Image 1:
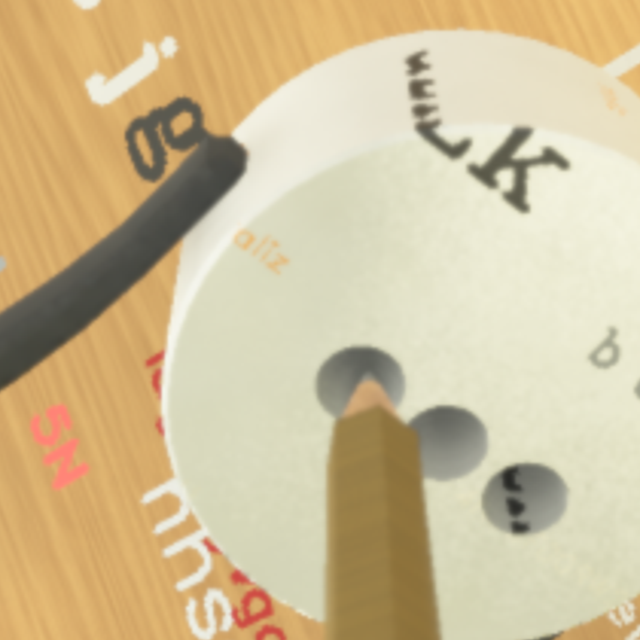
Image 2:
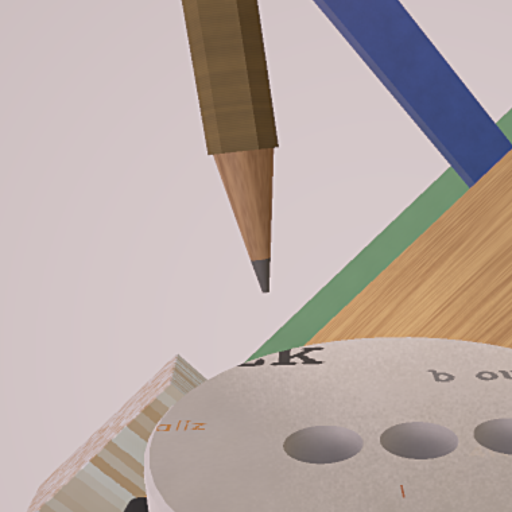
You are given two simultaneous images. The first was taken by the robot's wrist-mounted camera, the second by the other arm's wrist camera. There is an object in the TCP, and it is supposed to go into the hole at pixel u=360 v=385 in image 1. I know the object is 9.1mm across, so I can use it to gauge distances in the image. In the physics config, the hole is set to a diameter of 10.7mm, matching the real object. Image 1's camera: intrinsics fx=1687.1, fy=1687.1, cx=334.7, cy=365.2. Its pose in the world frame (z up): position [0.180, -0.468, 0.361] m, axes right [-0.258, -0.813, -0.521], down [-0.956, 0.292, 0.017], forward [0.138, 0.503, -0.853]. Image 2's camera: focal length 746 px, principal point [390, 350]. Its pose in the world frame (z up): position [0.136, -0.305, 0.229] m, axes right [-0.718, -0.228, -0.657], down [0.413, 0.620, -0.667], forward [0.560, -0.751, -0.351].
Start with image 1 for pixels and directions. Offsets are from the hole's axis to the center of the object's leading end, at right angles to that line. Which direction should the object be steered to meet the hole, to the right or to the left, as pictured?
It should be steered to the left.

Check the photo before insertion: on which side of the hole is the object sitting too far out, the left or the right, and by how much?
The right, 0.9 mm

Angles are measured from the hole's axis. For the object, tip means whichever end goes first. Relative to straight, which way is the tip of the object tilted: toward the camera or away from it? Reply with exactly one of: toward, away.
away

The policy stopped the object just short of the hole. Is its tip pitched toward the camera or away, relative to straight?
Its tip is pitched away from the camera.

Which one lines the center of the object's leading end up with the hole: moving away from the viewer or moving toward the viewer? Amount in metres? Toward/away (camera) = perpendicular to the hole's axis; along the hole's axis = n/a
away, 0.0117 m

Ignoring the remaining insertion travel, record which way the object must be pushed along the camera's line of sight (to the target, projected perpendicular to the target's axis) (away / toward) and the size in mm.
Away, 11.7 mm

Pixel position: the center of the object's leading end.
[368, 377]

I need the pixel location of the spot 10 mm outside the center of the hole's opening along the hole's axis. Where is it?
[362, 430]

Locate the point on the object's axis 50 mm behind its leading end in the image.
[380, 614]

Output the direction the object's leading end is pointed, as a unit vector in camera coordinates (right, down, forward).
[0.00, -0.35, 0.94]

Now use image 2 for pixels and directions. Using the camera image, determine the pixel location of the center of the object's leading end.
[265, 292]

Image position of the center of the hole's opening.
[323, 443]

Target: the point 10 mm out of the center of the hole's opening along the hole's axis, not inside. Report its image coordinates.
[321, 374]

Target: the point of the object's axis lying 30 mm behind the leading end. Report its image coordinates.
[228, 56]

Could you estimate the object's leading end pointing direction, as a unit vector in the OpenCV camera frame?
[0.11, 0.96, 0.27]

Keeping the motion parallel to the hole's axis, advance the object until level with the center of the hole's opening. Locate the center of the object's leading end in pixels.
[272, 415]

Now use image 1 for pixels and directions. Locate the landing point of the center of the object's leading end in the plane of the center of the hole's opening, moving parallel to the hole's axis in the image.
[363, 296]

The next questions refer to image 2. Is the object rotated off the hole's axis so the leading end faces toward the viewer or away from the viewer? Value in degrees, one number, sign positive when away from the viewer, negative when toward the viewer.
-6
